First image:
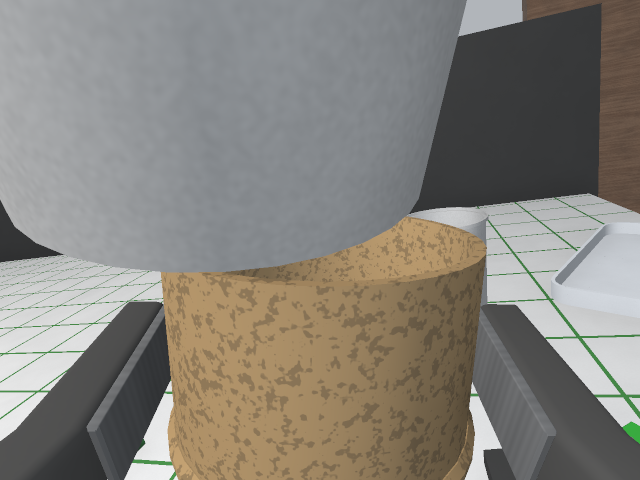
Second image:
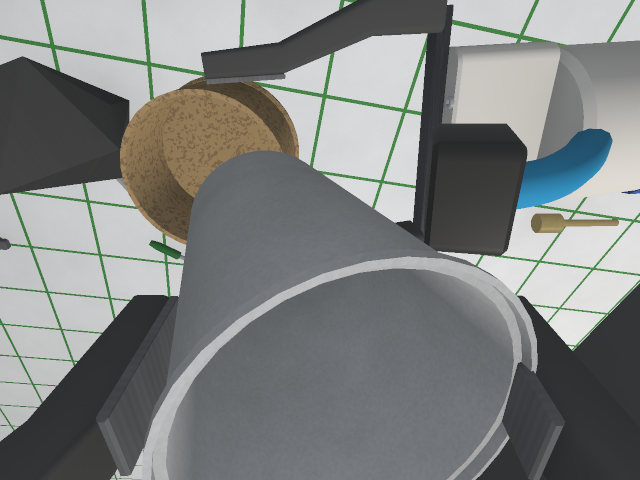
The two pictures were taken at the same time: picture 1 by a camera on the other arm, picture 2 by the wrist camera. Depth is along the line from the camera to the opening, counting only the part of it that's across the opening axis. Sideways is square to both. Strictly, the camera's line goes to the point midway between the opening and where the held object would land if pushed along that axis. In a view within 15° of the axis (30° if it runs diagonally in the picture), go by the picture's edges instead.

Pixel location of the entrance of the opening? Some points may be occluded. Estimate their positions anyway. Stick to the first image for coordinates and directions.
(322, 233)
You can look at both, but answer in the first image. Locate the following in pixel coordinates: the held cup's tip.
(233, 163)
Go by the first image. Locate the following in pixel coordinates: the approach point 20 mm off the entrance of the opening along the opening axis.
(322, 127)
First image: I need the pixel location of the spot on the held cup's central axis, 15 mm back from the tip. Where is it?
(223, 31)
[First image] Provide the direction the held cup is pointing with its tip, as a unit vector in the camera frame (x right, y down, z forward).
[-0.04, 0.85, 0.52]
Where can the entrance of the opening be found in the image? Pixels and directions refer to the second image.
(205, 177)
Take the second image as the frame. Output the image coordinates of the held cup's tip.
(265, 221)
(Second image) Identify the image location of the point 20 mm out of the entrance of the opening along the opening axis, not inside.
(186, 198)
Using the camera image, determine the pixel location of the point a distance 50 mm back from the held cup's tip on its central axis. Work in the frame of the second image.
(302, 302)
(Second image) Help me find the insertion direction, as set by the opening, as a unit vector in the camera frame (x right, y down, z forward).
[0.02, -0.47, 0.88]
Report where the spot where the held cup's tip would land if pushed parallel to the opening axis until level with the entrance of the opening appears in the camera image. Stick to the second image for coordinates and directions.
(270, 205)
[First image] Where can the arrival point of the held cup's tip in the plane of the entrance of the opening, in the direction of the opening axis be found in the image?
(238, 267)
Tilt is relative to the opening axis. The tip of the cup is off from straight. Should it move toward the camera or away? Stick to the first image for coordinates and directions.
toward
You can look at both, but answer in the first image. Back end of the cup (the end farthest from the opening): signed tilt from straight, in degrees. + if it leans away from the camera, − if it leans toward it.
-18°
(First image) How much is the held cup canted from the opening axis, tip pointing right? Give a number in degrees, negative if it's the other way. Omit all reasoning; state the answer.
-1
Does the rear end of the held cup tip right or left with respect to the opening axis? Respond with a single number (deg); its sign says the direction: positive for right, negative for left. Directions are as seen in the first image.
1
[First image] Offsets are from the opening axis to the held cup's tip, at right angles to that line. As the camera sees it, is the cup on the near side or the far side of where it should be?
the near side
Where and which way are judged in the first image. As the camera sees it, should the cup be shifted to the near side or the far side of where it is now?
the far side
